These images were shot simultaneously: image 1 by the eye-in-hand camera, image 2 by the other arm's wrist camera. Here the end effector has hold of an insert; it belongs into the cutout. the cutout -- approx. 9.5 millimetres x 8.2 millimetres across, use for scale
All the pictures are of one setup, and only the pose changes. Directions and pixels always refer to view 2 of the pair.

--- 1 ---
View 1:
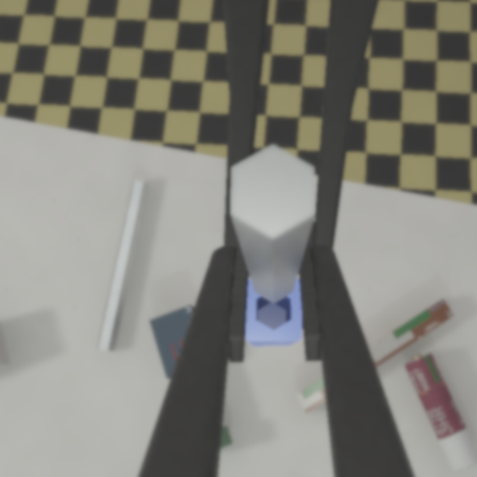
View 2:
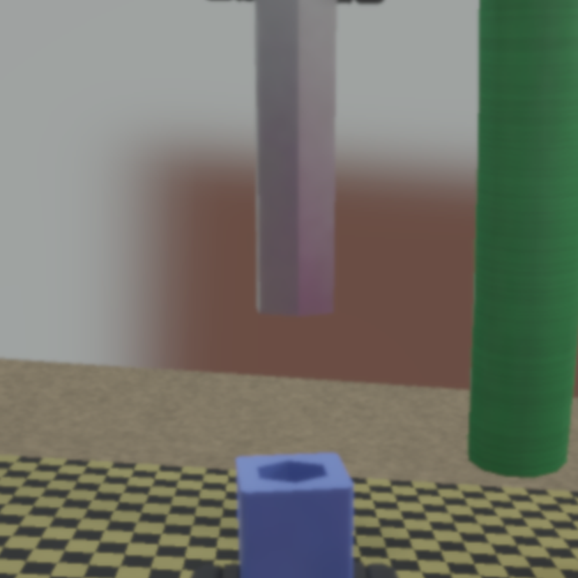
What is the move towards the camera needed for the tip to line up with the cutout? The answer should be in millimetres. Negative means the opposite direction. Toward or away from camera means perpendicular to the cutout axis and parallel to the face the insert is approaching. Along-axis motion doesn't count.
-4.5

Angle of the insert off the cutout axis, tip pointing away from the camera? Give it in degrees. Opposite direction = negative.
0

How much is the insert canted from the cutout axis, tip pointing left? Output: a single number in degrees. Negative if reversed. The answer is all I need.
1

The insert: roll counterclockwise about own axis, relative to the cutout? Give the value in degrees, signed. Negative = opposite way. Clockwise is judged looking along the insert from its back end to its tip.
-1

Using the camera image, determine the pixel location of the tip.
(294, 310)

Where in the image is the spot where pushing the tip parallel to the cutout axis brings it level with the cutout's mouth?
(297, 482)

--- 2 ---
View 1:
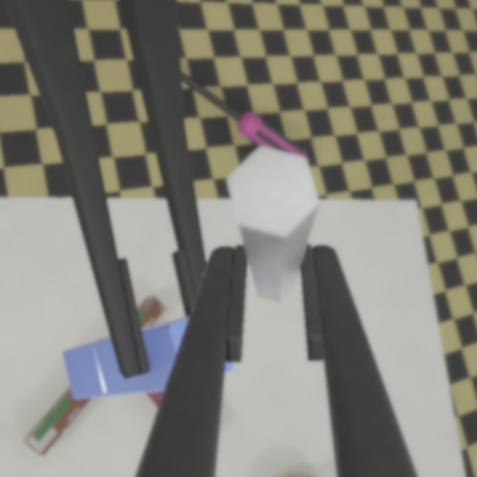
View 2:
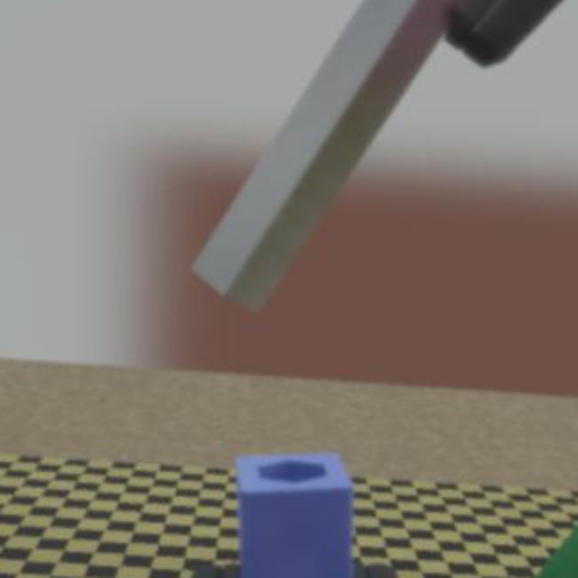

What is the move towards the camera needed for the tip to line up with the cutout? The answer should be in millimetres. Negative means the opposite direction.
-10.1

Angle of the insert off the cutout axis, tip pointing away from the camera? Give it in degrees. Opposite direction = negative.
6

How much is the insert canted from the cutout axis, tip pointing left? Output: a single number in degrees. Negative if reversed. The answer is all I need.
34

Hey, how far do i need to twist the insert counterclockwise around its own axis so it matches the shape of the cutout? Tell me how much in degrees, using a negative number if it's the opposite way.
4

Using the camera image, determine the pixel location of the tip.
(226, 286)

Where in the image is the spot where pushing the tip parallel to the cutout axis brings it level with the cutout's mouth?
(233, 500)

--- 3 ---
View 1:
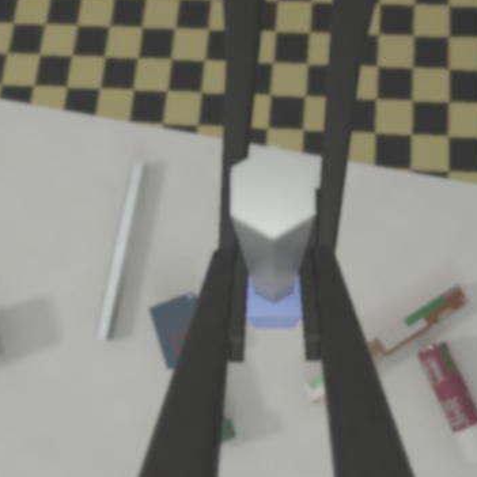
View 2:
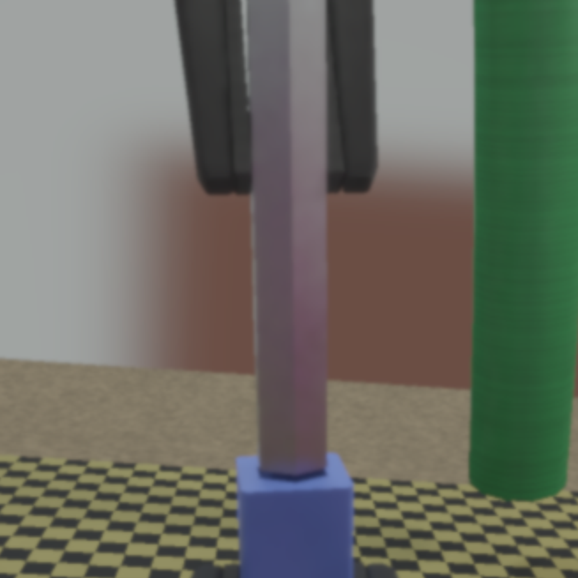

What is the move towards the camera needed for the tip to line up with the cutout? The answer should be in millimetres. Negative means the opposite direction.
0.0

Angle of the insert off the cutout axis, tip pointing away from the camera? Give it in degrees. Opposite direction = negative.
0

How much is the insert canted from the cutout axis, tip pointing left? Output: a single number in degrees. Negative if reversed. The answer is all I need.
0

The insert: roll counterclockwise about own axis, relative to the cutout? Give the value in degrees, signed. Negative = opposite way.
0

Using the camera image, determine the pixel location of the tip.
(291, 463)

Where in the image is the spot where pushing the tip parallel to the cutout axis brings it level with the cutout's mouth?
(292, 471)

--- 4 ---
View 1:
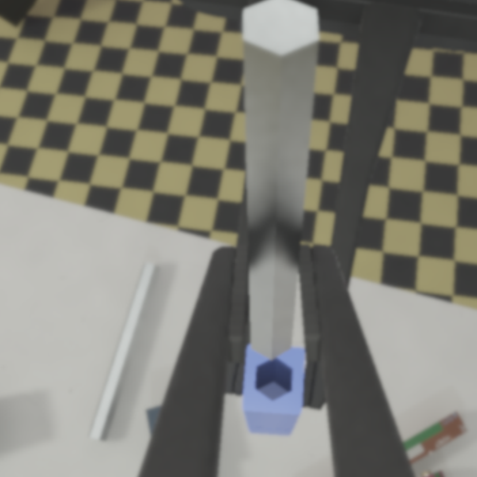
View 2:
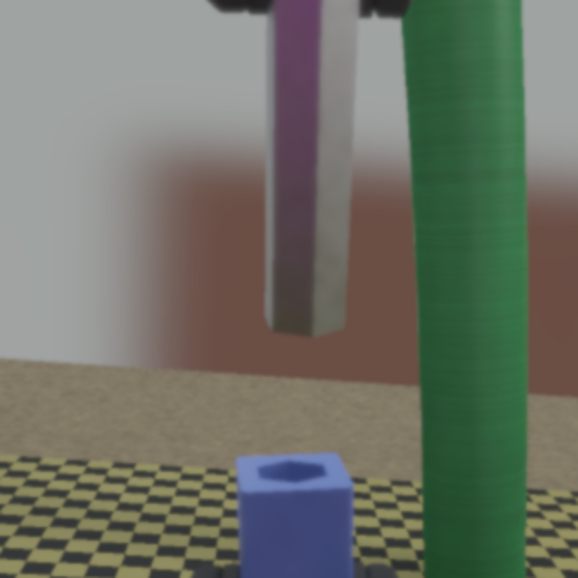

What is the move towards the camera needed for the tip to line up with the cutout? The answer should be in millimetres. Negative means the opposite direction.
-5.2

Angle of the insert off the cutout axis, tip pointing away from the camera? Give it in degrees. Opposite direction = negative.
12

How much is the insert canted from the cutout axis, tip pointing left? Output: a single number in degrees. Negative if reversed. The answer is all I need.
2

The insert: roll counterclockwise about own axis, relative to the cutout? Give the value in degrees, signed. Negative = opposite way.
5

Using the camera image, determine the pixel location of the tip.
(304, 322)

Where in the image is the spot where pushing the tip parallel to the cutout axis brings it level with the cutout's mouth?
(306, 484)

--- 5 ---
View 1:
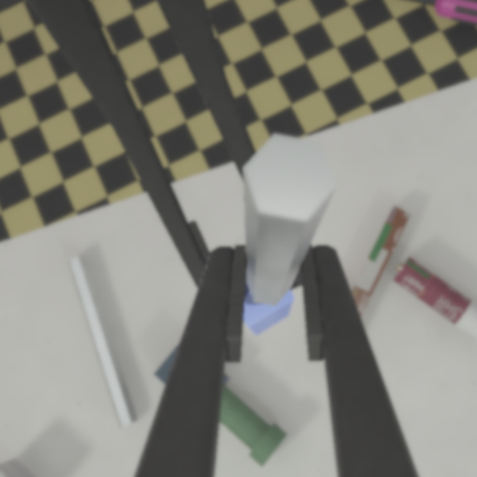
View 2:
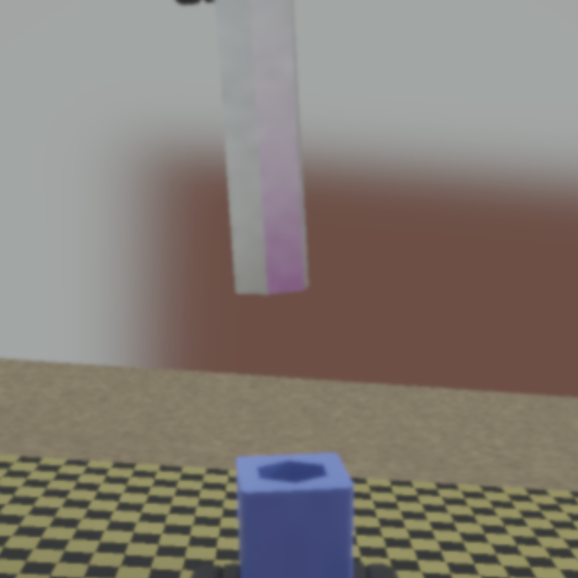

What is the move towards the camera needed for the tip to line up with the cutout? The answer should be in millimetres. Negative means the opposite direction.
2.7

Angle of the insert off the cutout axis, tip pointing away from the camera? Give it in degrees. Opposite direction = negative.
1

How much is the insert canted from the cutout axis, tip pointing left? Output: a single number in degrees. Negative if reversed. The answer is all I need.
-2

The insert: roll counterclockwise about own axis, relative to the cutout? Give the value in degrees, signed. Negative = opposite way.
-12

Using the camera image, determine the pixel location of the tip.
(272, 288)

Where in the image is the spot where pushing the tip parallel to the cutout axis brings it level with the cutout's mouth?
(276, 465)
